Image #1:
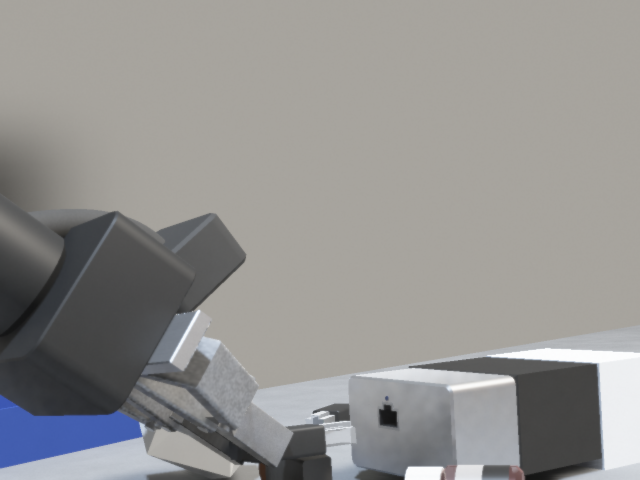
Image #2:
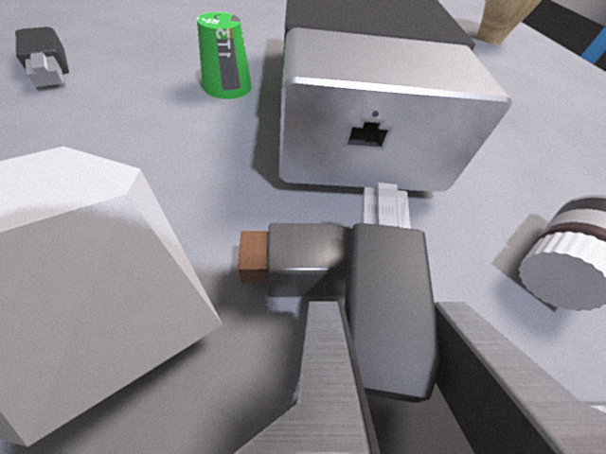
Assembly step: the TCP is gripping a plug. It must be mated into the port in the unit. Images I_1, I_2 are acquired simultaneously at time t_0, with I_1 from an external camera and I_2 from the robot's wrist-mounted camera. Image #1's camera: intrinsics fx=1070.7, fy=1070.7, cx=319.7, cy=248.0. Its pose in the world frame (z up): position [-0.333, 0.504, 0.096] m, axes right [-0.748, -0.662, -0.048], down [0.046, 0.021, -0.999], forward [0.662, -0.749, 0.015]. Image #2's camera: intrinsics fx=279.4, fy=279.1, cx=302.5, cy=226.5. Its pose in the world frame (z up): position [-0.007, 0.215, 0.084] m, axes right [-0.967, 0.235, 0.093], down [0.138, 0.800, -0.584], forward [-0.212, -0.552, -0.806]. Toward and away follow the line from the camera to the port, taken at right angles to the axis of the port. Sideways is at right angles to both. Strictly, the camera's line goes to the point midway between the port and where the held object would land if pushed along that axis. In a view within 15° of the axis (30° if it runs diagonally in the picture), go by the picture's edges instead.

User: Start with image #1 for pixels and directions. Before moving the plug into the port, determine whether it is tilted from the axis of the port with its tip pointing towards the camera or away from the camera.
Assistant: towards
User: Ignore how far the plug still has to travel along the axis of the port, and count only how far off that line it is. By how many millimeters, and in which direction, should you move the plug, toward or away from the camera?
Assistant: 1.7 mm away from the camera
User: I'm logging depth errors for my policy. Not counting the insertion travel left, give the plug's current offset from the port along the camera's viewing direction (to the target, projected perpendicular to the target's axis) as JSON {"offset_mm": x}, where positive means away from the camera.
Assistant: {"offset_mm": -1.7}
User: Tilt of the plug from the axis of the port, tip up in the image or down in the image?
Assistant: down
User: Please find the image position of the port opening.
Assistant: [388, 418]
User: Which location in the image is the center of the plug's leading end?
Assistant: [349, 434]
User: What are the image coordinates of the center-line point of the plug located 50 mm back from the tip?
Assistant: [236, 449]
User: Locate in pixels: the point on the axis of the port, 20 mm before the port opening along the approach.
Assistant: [350, 424]
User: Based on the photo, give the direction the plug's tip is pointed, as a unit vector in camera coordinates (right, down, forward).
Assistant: [0.90, -0.04, 0.44]
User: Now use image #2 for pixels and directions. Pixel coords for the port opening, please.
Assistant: [367, 137]
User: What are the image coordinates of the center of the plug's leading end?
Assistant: [383, 196]
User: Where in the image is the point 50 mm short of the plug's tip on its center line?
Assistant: [388, 392]
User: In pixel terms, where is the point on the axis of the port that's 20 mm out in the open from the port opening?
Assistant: [377, 180]
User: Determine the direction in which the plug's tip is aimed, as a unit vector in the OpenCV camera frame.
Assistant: [0.15, -0.79, 0.59]
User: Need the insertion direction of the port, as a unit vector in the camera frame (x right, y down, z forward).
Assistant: [-0.01, -0.81, 0.59]
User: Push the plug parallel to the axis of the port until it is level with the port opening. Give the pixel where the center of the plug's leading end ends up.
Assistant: [371, 147]
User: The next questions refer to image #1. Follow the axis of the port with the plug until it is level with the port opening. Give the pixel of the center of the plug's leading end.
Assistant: [392, 427]
